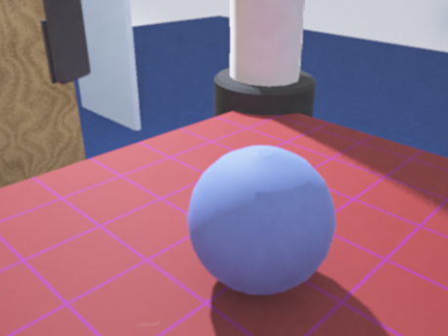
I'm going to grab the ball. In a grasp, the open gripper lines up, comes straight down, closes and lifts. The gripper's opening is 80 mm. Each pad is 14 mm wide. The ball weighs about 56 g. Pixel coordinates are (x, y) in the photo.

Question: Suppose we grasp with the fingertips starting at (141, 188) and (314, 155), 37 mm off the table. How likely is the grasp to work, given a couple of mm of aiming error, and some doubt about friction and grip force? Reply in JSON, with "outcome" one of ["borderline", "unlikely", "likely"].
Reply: {"outcome": "unlikely"}
